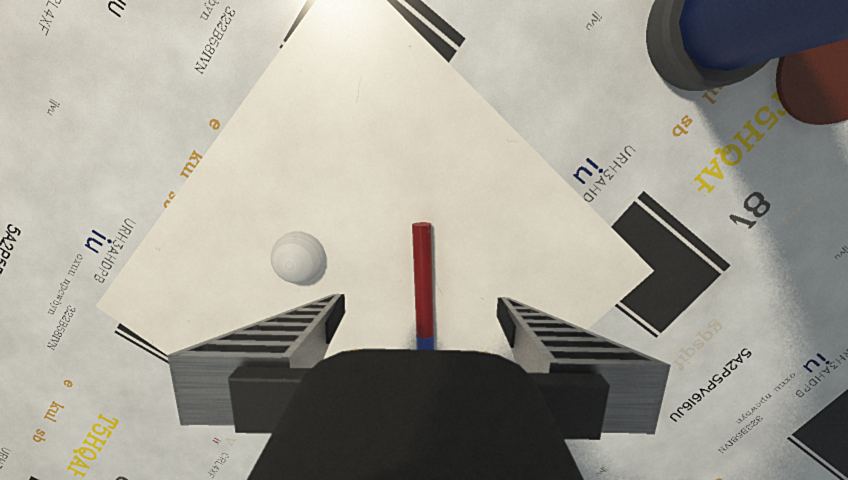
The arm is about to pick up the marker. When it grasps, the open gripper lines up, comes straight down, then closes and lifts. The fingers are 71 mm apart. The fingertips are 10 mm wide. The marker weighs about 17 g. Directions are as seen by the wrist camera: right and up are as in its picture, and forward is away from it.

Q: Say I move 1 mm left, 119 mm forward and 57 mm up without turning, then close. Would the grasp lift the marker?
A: No
